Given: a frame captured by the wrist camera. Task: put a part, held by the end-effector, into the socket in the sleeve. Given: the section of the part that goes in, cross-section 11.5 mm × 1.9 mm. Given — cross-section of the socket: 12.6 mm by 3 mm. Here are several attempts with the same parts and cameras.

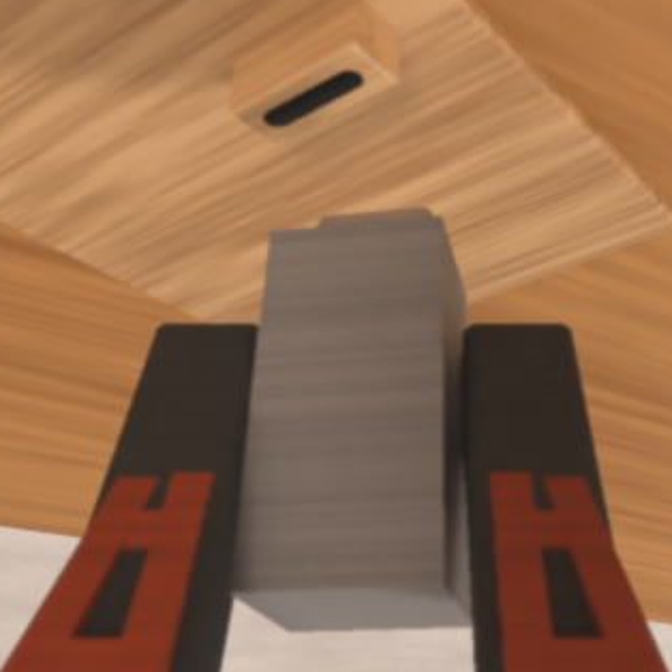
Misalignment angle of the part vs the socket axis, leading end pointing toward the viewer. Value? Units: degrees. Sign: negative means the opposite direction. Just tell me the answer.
1.3
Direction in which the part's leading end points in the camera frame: [0.01, -0.81, 0.59]

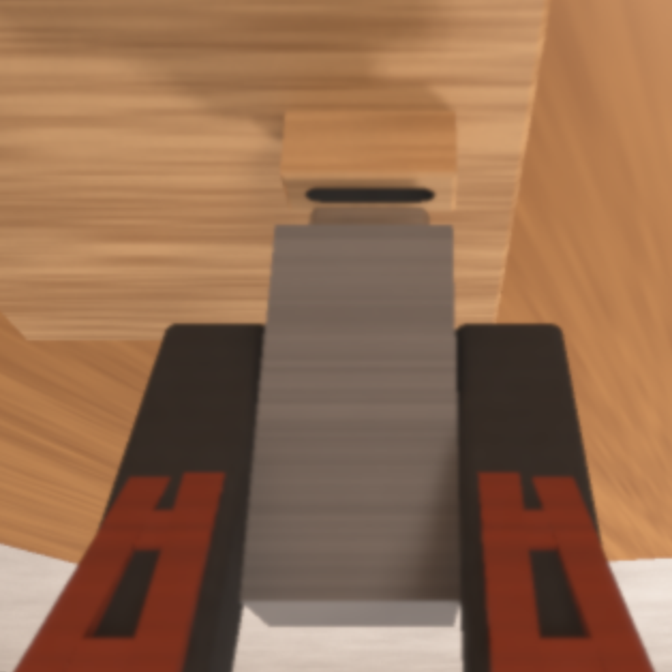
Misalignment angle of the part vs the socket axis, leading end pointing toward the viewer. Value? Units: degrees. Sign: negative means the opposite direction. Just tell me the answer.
0.0
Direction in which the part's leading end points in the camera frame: [0.00, -0.85, 0.53]

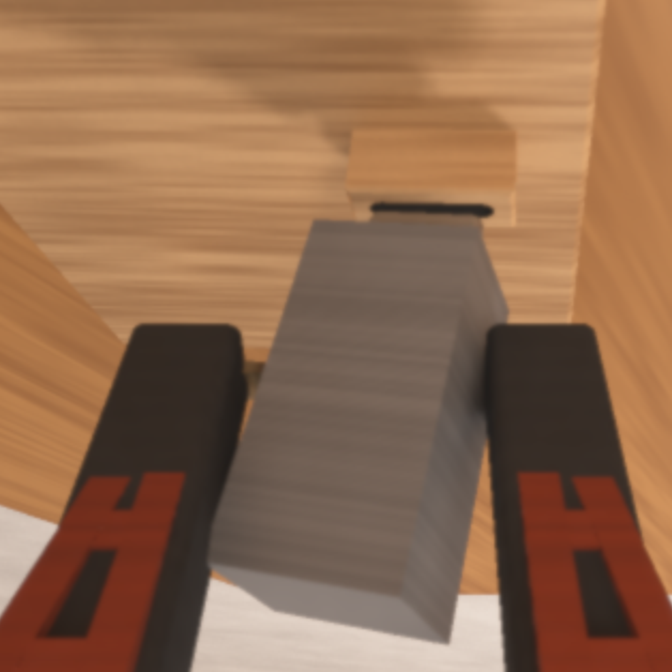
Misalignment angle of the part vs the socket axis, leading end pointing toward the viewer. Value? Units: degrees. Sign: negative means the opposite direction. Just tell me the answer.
-1.8
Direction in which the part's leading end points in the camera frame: [0.21, -0.80, 0.57]

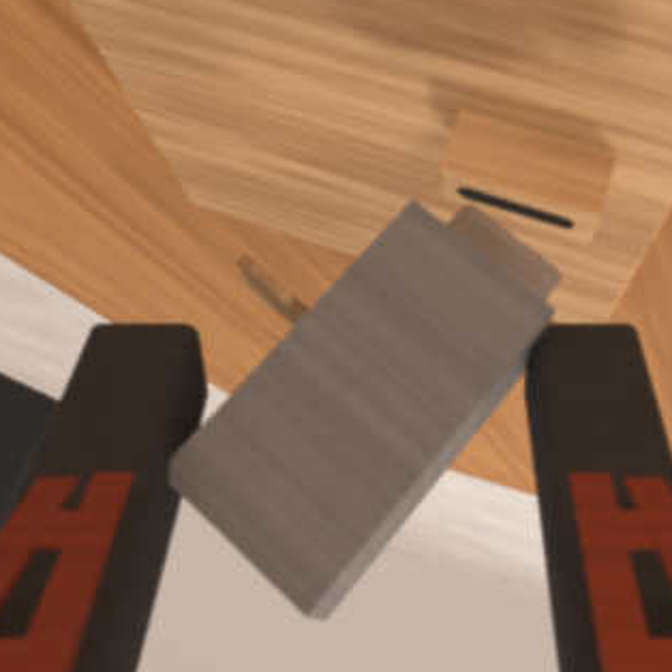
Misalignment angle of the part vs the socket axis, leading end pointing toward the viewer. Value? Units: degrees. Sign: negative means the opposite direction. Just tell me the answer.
-0.5
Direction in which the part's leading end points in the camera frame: [0.65, -0.68, 0.34]

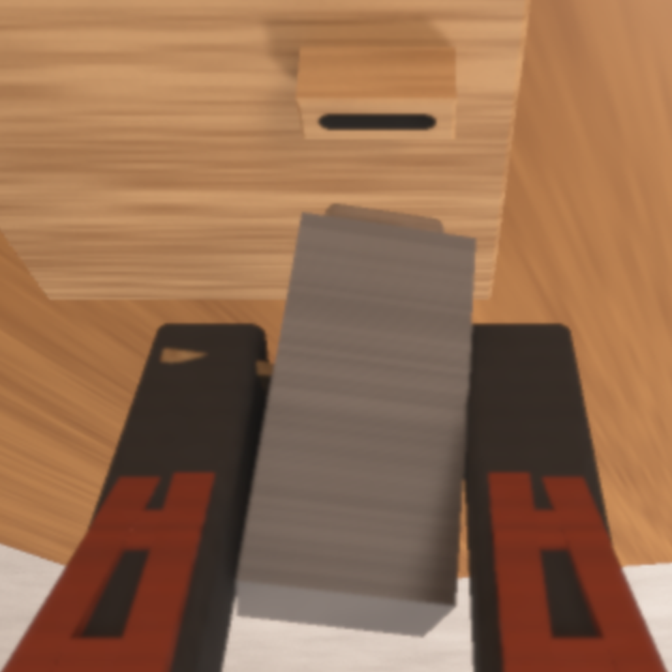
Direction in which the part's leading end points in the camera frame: [0.08, -0.82, 0.57]

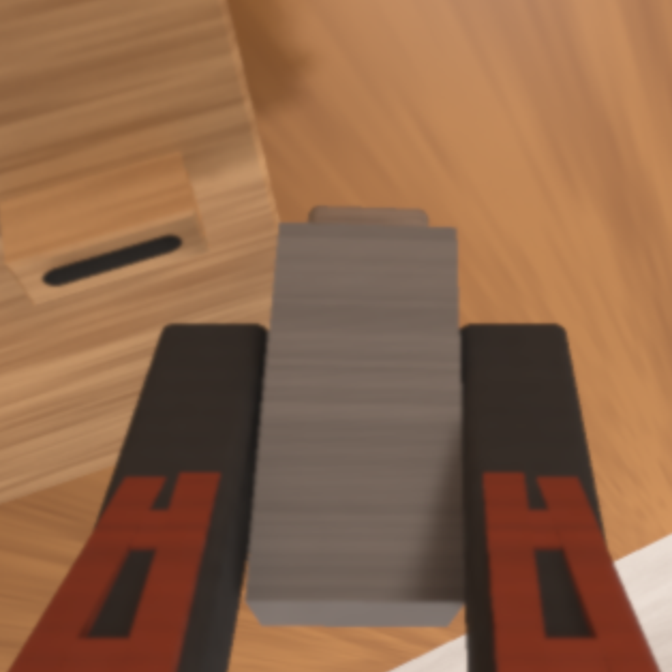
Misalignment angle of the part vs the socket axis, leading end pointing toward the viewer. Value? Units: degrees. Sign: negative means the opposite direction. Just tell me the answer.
6.2
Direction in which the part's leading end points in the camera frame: [0.00, -0.85, 0.53]
